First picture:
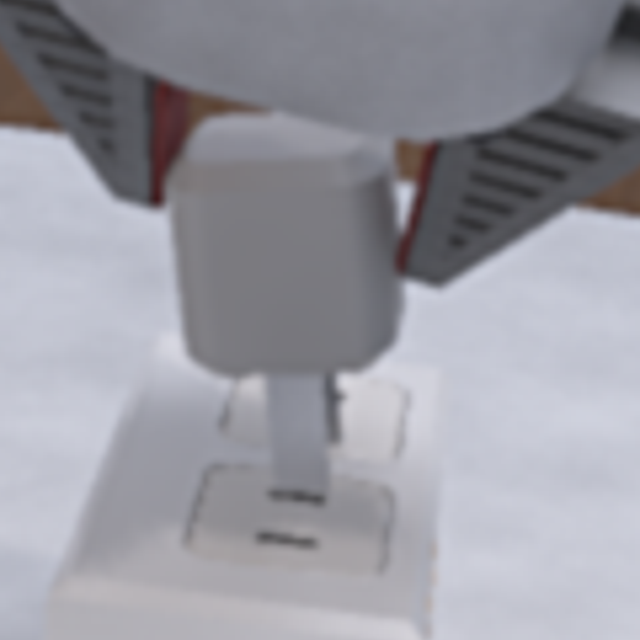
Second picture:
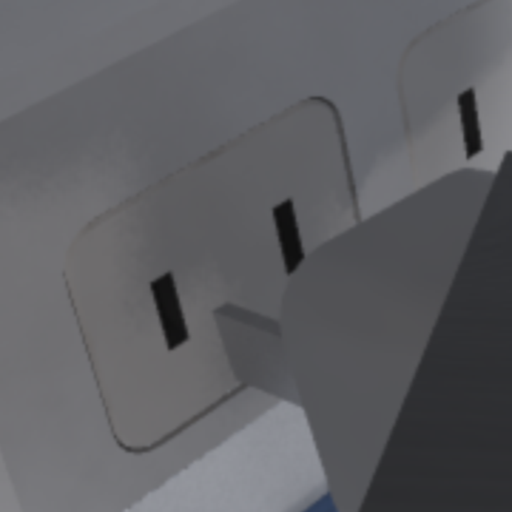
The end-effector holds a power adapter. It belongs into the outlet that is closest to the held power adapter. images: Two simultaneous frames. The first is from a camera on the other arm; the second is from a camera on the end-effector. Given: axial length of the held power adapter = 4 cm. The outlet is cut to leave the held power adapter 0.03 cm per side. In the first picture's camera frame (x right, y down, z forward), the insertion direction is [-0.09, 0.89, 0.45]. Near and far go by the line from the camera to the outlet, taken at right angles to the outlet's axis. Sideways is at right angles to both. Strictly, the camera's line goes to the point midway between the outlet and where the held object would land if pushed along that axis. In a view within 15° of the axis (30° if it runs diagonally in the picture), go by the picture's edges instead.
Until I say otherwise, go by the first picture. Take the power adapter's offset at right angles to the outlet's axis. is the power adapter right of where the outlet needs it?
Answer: yes
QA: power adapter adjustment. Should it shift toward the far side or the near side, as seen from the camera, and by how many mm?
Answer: Near side, 1.1 mm
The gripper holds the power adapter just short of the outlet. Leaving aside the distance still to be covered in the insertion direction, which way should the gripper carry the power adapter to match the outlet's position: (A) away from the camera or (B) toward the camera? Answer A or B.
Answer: B
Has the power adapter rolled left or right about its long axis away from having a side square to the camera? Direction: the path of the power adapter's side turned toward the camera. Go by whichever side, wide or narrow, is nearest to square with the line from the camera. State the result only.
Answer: left
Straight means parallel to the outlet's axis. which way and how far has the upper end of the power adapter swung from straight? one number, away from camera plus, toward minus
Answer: -2.0°
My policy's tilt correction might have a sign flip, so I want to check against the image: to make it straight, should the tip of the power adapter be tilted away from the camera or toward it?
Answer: The tip should be tilted toward the camera.
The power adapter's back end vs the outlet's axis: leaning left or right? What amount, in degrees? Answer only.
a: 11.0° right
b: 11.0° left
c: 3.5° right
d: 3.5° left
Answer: b
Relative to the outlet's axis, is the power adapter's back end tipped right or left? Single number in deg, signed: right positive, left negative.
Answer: -11.0
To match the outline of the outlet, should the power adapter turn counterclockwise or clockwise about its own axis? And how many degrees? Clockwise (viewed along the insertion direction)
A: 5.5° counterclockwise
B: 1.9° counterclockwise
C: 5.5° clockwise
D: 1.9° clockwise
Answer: B
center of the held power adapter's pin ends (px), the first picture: (310, 467)
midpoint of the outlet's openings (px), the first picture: (292, 518)
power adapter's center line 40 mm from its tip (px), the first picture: (278, 136)
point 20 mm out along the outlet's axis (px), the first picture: (311, 357)
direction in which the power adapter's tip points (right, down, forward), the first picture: [0.11, 0.88, 0.46]
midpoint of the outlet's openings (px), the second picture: (231, 273)
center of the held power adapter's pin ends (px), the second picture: (292, 303)
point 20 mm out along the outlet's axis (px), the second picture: (395, 359)
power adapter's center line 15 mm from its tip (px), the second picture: (404, 343)
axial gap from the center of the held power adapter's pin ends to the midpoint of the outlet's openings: 6.1 mm
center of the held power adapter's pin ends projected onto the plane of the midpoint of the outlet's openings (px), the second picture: (245, 279)
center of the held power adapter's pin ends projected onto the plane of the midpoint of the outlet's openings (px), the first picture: (304, 515)
